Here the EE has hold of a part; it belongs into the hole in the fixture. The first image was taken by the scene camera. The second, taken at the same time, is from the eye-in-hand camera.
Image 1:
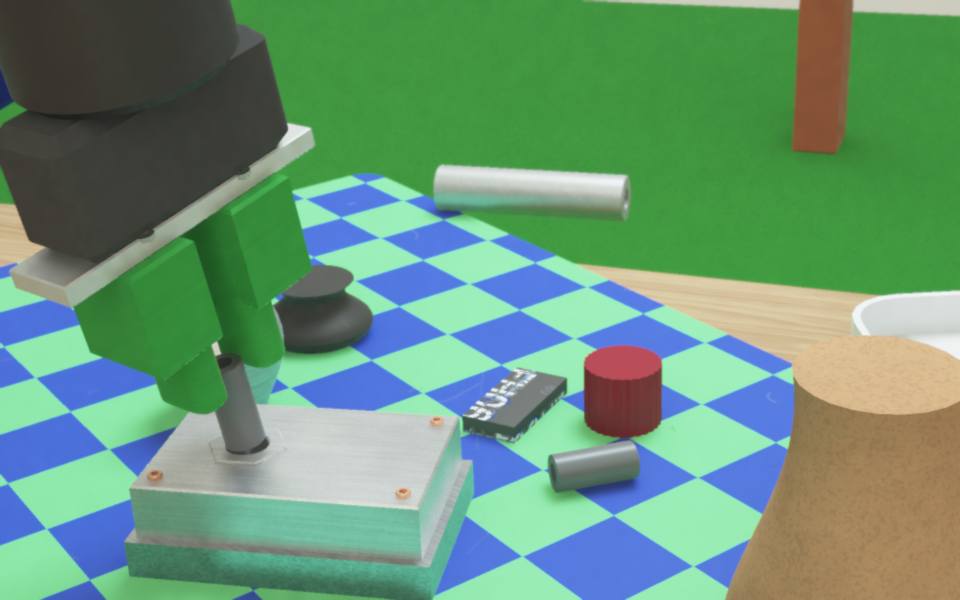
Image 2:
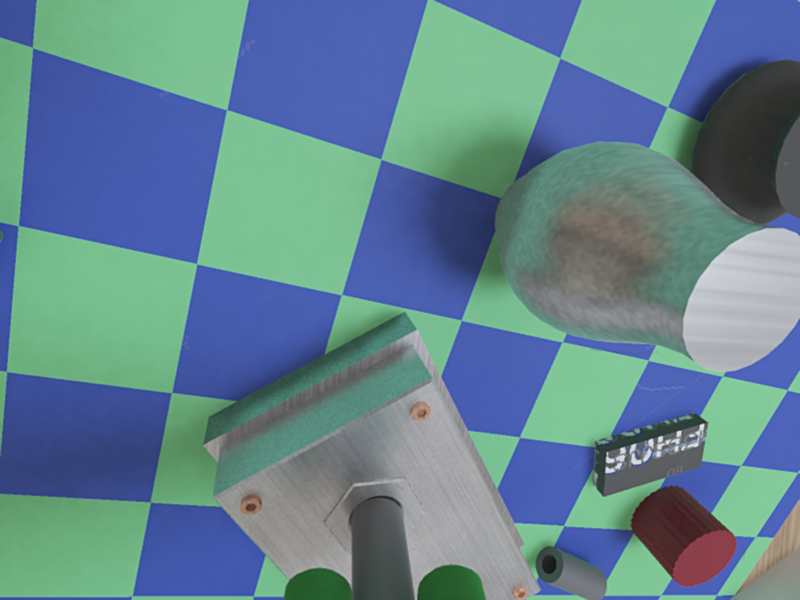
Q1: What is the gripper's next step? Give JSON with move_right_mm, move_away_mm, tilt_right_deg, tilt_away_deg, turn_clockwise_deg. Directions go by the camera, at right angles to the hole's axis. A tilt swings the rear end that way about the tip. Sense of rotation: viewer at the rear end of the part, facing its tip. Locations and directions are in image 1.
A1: {"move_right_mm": 0.5, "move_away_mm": -0.6, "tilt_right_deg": 9, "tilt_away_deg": 3, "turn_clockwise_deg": 0}
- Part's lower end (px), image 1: (245, 439)
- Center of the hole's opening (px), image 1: (247, 443)
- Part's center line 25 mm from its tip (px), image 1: (222, 365)
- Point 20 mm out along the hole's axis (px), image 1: (240, 381)
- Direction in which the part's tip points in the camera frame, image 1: [0.19, 0.86, 0.47]
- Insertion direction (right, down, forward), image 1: [0.04, 0.91, 0.40]
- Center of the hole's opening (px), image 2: (376, 518)
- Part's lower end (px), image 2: (377, 519)
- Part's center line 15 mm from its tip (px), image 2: (381, 576)
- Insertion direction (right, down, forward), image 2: [-0.24, -0.36, 0.90]
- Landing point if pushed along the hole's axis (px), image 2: (376, 515)
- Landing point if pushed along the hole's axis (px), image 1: (245, 443)
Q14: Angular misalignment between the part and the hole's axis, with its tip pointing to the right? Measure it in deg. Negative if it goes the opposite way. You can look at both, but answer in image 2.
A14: 7.7
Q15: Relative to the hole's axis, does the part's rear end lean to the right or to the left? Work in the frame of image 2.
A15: Left
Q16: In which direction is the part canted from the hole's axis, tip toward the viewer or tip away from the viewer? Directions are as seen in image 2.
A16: Away
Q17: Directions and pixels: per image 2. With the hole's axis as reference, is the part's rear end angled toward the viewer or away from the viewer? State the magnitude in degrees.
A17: Toward, 5.6°
